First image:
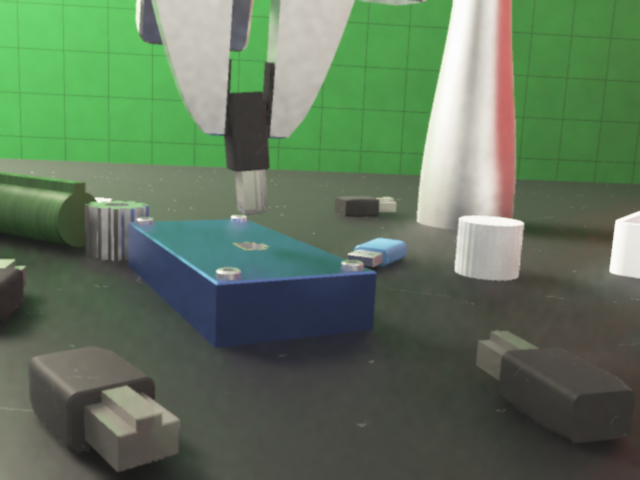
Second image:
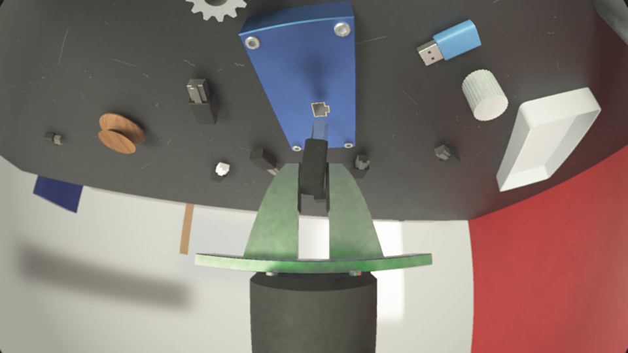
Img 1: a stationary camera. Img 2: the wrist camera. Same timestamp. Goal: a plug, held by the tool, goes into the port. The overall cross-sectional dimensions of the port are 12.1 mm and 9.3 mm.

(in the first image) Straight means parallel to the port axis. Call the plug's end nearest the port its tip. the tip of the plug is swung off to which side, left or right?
right

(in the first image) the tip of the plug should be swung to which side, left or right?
left
